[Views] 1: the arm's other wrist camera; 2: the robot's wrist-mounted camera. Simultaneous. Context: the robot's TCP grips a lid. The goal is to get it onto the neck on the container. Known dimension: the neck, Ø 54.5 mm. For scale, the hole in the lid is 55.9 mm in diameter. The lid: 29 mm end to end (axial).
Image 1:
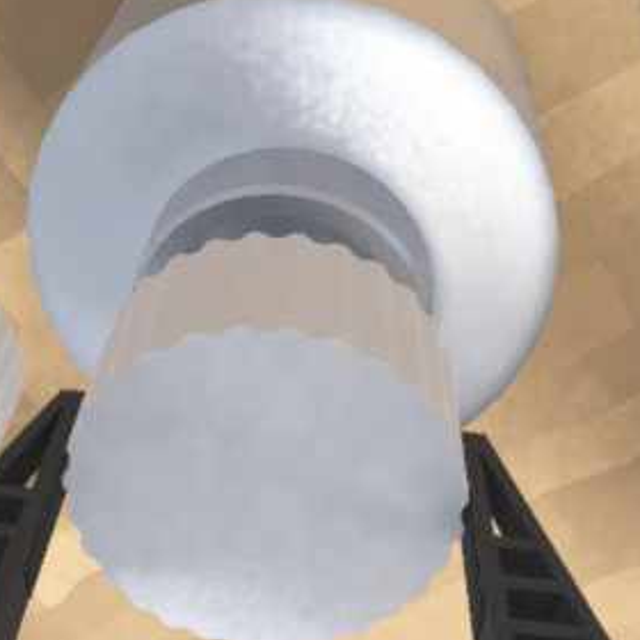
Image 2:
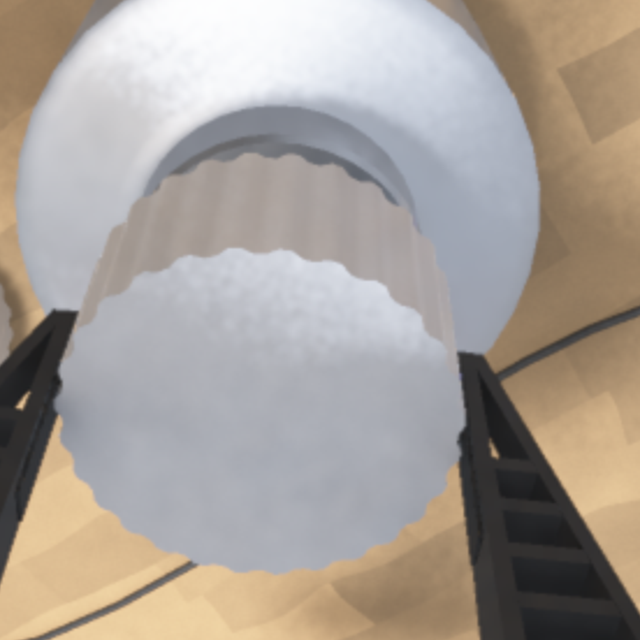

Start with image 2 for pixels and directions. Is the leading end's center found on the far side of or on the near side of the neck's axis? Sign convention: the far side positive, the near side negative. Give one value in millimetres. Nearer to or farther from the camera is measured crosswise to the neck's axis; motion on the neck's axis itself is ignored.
-1.9

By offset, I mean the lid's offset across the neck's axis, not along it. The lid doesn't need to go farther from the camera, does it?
Yes, it does.

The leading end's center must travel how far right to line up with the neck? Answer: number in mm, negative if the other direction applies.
1.0

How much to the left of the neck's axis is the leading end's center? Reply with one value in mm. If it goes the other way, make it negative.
1.0

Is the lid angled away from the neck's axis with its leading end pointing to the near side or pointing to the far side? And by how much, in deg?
4° to the near side

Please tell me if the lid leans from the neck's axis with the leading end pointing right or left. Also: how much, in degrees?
2° right

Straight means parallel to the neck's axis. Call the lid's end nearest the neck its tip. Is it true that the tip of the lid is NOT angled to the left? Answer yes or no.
yes
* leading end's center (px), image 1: (275, 400)
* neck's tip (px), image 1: (280, 332)
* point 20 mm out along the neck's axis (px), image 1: (269, 398)
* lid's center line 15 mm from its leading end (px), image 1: (270, 451)
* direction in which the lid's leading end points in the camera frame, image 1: [0.04, -0.64, 0.76]
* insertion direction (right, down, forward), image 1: [0.08, -0.69, 0.72]
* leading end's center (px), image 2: (270, 323)
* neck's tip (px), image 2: (276, 284)
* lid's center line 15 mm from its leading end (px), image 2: (265, 375)
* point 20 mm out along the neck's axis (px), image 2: (275, 339)
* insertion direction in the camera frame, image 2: [0.00, -0.59, 0.80]
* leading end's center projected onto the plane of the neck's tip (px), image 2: (271, 274)
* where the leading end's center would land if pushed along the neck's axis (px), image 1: (285, 342)

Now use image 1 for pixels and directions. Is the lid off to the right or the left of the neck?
It's off to the right.

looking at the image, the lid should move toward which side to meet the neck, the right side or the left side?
the left side
